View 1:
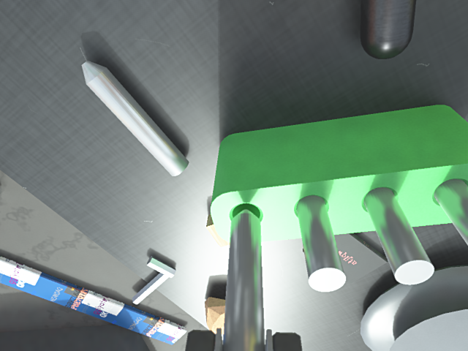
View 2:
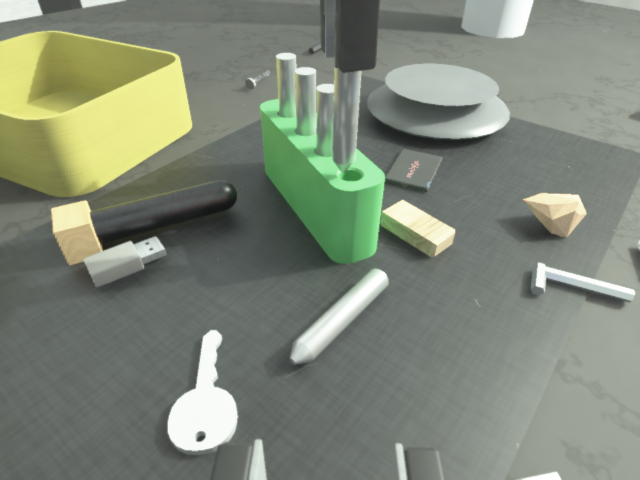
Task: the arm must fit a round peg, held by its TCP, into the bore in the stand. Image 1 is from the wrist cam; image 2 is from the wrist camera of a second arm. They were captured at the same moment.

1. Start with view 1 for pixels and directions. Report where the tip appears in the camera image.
(245, 212)
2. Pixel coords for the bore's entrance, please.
(246, 215)
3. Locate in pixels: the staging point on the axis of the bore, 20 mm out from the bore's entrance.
(245, 257)
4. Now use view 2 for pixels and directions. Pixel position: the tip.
(343, 170)
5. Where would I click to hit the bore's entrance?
(350, 174)
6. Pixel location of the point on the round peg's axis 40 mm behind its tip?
(347, 83)
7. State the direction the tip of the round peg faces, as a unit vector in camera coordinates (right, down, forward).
[-0.01, 0.77, 0.64]
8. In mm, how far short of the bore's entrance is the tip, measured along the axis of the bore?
2 mm
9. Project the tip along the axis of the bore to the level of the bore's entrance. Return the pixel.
(342, 175)
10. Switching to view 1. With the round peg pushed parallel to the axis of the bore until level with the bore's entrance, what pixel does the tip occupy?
(246, 208)
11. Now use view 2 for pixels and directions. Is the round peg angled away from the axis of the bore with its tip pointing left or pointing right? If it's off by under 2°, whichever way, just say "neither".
neither
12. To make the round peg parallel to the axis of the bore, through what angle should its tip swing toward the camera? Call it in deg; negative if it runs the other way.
0
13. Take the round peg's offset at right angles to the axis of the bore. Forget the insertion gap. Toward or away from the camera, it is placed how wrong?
Too much toward the camera
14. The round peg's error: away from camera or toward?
Toward the camera.
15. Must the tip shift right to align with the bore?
Yes
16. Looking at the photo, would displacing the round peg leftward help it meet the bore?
No
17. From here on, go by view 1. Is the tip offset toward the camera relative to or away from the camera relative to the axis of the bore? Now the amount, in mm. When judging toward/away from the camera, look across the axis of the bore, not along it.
Toward, 4 mm
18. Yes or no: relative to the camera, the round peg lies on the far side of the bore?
No
